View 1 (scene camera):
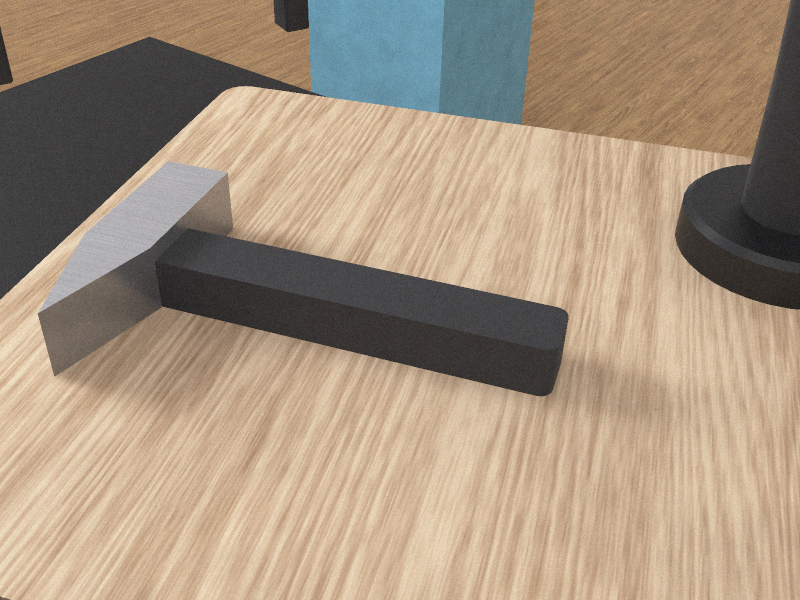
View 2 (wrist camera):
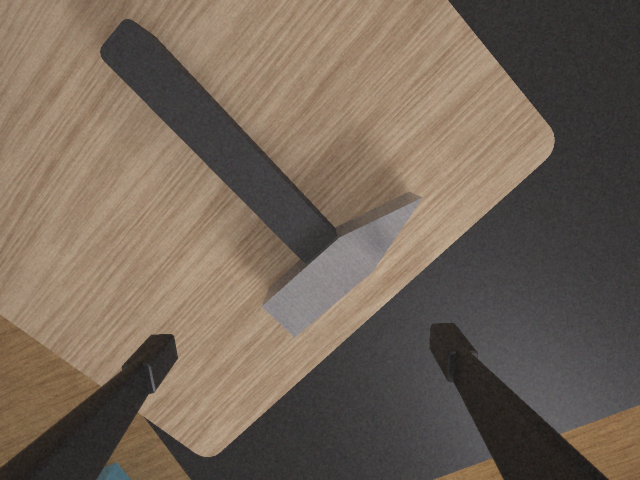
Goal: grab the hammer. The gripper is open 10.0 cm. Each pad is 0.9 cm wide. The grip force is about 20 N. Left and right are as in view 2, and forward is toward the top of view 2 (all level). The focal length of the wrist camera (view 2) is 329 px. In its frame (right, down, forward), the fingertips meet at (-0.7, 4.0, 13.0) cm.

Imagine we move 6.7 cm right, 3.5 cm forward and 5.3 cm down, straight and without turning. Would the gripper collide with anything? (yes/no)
no

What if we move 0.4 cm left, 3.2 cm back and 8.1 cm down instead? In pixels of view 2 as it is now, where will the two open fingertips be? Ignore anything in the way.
(227, 320) and (379, 314)

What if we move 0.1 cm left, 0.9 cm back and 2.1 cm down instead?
(195, 337) and (410, 329)

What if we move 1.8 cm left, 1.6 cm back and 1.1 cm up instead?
(121, 399) and (386, 389)

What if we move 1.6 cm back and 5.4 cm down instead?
(220, 316) and (396, 309)

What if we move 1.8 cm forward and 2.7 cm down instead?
(196, 278) and (414, 269)

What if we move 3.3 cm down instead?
(204, 309) and (407, 300)

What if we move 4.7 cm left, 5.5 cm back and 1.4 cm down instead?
(104, 430) and (312, 423)

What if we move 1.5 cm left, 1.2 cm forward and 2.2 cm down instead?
(160, 295) and (381, 286)
